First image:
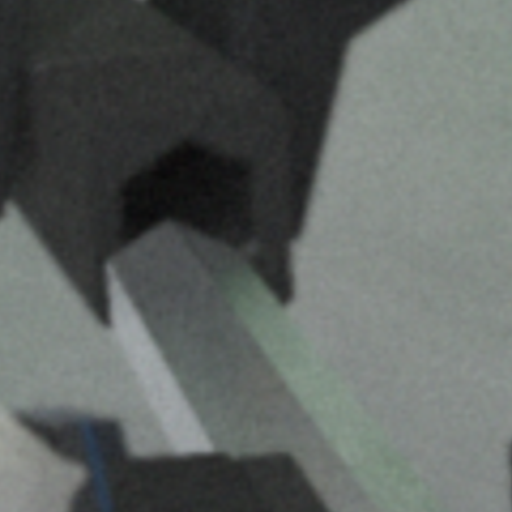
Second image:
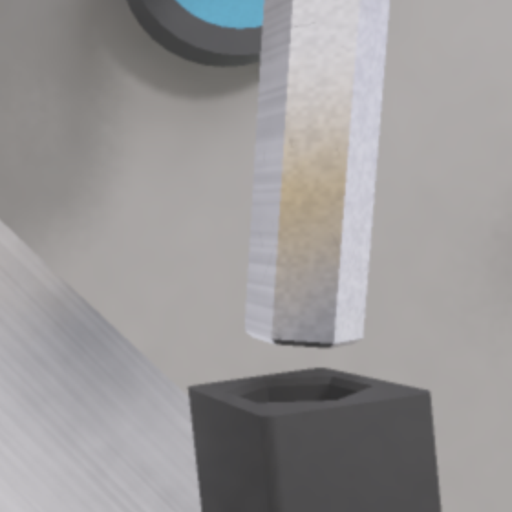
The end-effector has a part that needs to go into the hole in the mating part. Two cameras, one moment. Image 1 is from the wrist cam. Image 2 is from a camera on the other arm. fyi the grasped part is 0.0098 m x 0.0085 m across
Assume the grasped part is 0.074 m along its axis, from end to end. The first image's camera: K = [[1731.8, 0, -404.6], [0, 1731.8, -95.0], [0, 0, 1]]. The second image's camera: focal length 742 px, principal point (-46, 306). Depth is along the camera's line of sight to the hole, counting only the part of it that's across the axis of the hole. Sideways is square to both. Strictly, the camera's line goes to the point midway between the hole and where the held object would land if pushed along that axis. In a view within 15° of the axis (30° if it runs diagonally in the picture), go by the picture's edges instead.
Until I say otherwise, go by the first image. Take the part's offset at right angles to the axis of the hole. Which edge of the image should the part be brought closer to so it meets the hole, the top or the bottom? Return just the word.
top
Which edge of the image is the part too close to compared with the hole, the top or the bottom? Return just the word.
bottom
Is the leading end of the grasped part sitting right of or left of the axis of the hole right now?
left
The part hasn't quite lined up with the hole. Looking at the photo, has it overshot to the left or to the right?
It has overshot to the left.
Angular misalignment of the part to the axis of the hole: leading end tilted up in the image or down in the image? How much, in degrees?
4 degrees down
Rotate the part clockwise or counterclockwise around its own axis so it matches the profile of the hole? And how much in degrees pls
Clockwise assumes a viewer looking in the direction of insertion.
0 degrees
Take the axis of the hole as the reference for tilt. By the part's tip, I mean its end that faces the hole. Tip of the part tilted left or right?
Right
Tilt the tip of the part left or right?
Left
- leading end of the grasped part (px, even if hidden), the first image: (172, 286)
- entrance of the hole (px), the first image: (191, 214)
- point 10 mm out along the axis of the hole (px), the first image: (248, 272)
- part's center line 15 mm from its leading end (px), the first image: (228, 373)
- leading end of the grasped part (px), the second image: (301, 340)
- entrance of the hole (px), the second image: (296, 388)
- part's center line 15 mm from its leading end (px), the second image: (312, 174)
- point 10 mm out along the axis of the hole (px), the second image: (284, 275)
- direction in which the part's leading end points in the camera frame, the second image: [-0.01, 0.99, 0.13]
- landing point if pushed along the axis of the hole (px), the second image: (305, 378)
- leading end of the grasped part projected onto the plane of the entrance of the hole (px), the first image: (153, 265)
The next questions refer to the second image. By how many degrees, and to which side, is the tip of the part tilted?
9° to the left
